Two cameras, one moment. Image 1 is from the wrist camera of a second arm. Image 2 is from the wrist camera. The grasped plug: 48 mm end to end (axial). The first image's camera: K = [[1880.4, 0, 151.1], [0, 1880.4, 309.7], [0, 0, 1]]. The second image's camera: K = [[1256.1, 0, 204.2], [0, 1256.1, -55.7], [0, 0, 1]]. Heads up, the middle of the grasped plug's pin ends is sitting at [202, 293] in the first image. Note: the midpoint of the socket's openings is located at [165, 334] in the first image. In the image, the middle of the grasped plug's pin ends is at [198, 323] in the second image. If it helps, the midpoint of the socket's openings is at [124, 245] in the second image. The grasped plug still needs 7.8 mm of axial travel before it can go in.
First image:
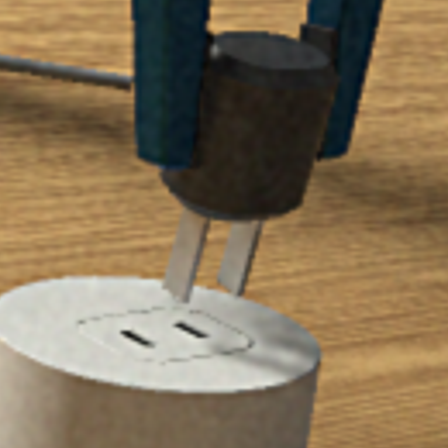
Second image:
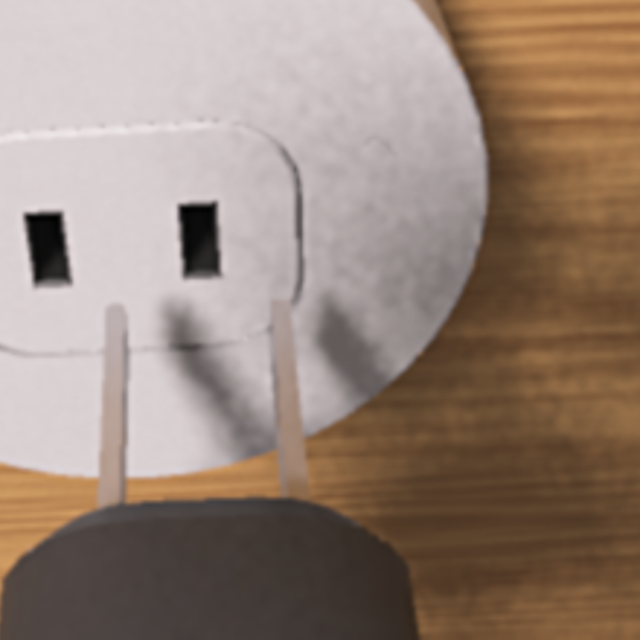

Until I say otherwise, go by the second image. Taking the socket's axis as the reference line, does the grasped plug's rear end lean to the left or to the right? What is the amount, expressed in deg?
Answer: 0°
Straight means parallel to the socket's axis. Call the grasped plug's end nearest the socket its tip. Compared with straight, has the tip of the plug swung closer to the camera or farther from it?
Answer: closer
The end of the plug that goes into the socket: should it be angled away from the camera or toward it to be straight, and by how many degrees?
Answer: Away from the camera, 11°
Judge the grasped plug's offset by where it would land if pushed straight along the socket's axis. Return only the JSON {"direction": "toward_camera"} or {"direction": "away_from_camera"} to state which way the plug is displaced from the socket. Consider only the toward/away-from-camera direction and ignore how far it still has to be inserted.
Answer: {"direction": "away_from_camera"}
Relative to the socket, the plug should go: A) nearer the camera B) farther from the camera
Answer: A
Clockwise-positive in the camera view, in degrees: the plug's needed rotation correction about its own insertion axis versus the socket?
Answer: -2°
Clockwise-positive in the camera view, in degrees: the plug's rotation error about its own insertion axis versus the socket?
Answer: 2°
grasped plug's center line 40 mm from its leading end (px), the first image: [258, 90]
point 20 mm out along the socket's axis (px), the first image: [179, 228]
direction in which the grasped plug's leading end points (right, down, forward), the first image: [-0.23, 0.87, 0.44]
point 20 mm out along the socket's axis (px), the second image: [114, 436]
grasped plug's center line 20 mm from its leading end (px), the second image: [205, 579]
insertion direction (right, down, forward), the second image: [-0.02, -0.45, 0.89]
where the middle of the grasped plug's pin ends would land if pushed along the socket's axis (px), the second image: [196, 257]
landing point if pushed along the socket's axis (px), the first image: [196, 333]
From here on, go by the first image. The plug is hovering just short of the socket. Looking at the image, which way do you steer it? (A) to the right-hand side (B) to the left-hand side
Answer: B
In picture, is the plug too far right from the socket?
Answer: Yes
